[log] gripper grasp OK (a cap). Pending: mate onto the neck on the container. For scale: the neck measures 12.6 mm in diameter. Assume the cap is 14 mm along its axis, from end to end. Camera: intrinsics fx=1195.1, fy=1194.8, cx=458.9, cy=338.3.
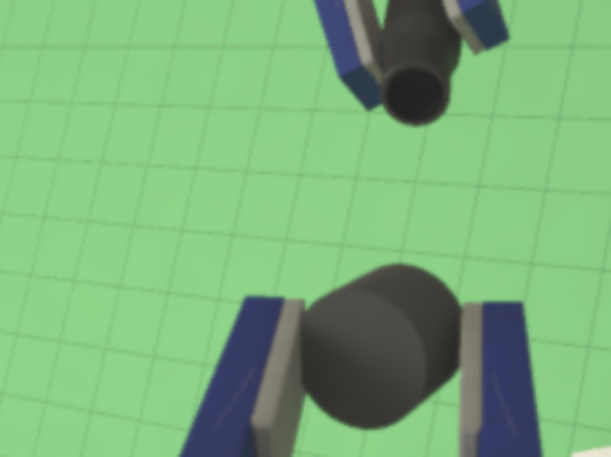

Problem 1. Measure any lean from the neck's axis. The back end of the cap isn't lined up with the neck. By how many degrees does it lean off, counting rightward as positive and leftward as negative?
-22.5°
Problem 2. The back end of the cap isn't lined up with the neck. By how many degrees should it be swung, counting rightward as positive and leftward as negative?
+22.5°
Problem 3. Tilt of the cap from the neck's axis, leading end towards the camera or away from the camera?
away
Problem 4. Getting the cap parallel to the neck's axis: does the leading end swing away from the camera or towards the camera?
towards
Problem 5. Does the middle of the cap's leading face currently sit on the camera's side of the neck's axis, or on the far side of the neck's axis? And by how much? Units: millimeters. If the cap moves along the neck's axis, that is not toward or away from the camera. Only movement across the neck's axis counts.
0.3 mm to the far side
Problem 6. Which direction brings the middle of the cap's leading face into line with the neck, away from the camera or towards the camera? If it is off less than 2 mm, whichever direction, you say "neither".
neither
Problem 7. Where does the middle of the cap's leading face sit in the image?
(405, 329)
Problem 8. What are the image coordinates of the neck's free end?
(415, 95)
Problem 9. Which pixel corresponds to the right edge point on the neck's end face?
(450, 99)
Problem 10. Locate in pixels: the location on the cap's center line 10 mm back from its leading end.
(372, 351)
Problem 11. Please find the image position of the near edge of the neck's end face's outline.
(418, 61)
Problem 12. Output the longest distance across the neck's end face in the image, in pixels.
71
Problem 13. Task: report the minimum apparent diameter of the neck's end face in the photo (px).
65
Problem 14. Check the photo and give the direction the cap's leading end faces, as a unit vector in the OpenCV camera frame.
[0.37, -0.28, 0.89]
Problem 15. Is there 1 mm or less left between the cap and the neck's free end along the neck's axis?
no
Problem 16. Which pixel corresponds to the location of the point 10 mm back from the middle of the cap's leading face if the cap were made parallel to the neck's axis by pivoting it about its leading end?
(401, 376)
